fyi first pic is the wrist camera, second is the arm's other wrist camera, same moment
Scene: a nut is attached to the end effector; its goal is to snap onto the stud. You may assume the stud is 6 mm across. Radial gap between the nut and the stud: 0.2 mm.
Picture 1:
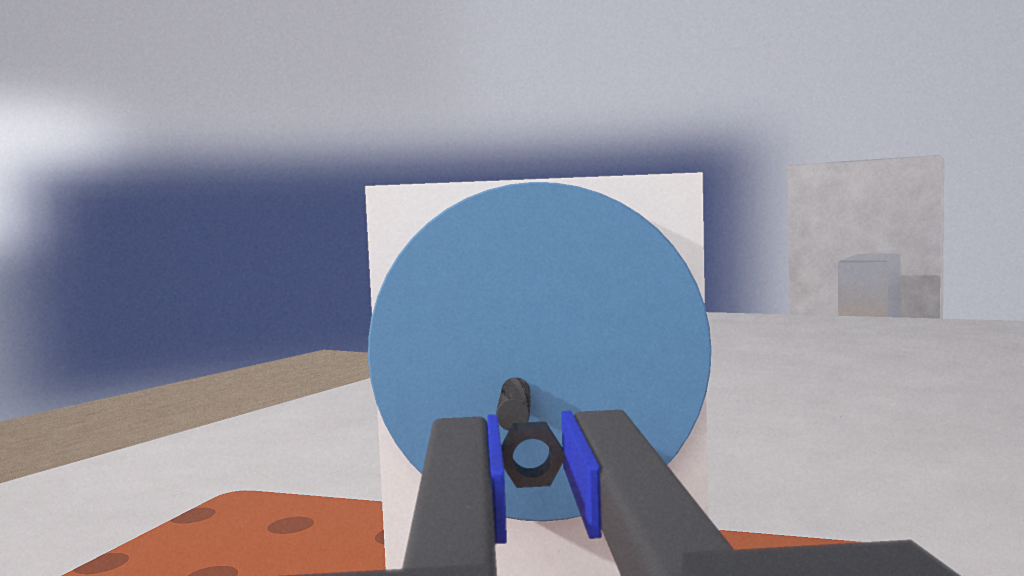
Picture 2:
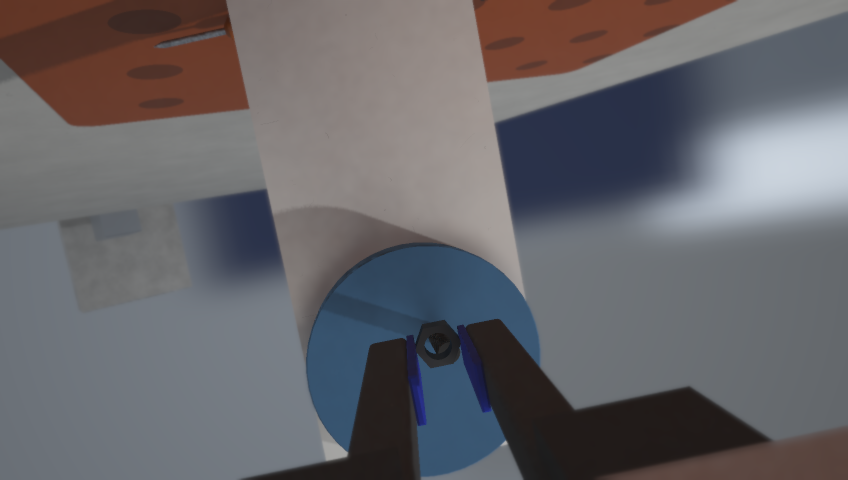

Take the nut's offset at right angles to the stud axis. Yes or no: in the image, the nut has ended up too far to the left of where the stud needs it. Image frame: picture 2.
Yes

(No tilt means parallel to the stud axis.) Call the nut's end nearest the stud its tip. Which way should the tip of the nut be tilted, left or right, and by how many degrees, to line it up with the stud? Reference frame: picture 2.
Left, 5 degrees

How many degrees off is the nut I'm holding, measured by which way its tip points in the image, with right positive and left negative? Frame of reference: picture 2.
5°

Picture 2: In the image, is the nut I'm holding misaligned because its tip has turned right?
Yes

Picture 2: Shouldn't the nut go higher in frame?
No

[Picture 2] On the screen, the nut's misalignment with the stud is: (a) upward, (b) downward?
(a) upward
